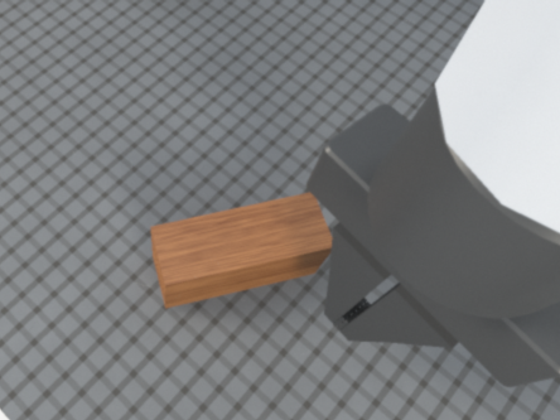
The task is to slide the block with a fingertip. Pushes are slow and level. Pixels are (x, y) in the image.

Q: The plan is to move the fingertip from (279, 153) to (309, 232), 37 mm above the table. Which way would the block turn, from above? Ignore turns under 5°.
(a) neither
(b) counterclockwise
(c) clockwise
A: c
